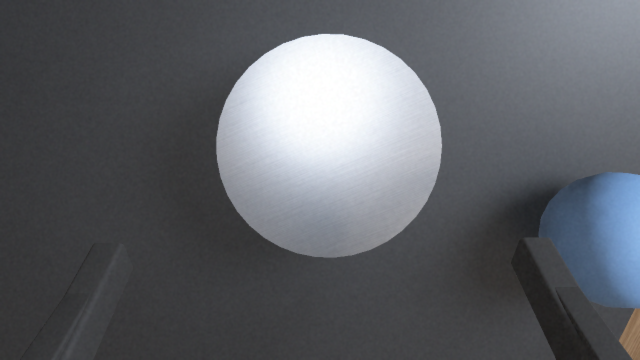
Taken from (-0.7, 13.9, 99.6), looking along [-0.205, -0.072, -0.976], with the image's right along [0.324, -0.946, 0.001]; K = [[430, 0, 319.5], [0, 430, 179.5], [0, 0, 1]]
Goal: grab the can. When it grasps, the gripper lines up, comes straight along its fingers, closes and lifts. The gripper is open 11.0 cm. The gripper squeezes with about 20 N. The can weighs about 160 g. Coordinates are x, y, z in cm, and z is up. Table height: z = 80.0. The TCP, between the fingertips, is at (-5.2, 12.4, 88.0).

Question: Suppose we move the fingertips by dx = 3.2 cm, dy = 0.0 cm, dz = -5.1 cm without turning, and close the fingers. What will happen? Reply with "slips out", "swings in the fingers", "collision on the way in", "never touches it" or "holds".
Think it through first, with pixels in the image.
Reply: Open fingertips: (205, 131) and (490, 127)
Their height above the table: 2.9 cm
Way in: clear.
The fingers overlap it by 0.8 cm from their tips.
Width at the pads: 8.4 cm
Once gripped, the pads press on it head-on.
Weight: about 160 g
Center of mass: (328, 145)
The pads can hold that.
Answer: holds

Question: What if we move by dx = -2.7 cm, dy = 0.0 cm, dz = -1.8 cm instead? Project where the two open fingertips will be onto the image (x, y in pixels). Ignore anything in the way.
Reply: (133, 305) and (457, 301)
